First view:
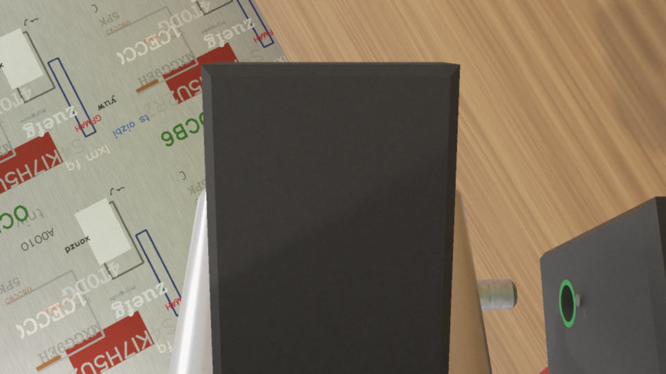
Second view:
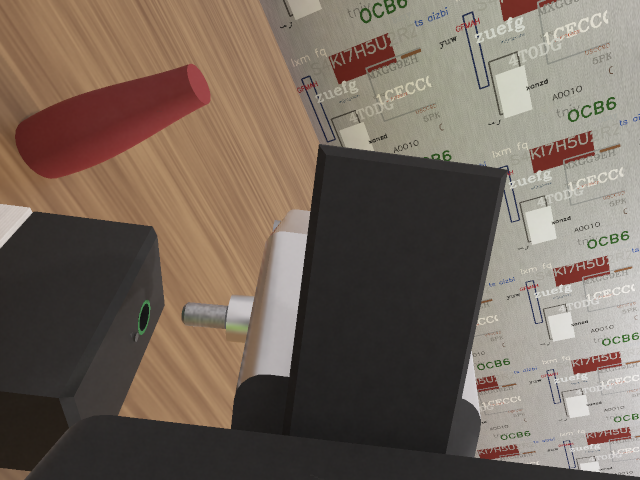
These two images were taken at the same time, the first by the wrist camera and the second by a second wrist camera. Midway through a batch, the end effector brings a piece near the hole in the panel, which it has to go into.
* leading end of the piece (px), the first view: (514, 293)
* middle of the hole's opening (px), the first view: (567, 303)
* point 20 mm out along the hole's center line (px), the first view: (448, 303)
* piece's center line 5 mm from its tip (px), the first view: (485, 294)
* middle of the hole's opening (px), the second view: (144, 317)
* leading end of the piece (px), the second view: (183, 313)
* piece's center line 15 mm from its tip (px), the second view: (247, 319)
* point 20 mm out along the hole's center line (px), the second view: (232, 327)
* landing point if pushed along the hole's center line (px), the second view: (151, 309)
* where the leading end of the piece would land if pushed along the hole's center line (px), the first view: (557, 293)
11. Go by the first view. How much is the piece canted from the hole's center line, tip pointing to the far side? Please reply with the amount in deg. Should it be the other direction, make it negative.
-0.7
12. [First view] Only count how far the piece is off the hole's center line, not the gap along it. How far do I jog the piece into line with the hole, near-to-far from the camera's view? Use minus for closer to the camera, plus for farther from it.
-4.5 mm
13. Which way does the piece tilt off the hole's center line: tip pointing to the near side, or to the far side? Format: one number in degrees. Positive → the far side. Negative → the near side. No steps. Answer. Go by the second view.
0.8
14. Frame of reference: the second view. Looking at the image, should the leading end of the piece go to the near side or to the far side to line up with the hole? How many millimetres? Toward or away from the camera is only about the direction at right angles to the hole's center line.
near side, 4.4 mm
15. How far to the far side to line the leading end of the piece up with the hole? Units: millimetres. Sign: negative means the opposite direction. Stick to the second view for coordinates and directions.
-4.4
